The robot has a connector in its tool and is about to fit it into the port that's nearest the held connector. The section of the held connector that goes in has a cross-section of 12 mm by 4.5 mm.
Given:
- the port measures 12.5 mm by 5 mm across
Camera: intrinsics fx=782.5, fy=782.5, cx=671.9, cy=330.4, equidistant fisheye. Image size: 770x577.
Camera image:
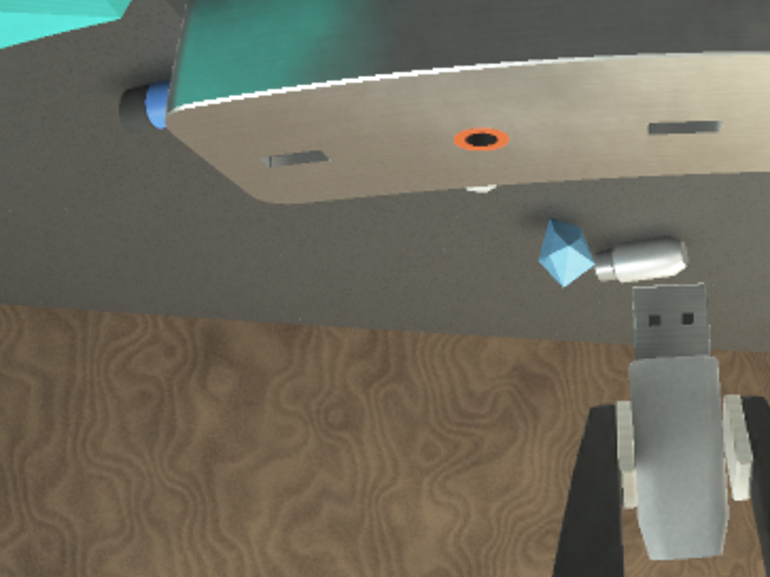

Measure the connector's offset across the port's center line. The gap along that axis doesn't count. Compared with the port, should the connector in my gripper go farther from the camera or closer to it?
It should go closer to the camera.
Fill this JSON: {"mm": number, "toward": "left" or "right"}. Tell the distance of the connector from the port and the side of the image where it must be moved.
{"mm": 4.8, "toward": "right"}
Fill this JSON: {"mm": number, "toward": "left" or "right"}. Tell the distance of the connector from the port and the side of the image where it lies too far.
{"mm": 4.8, "toward": "left"}
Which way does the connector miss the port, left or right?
left
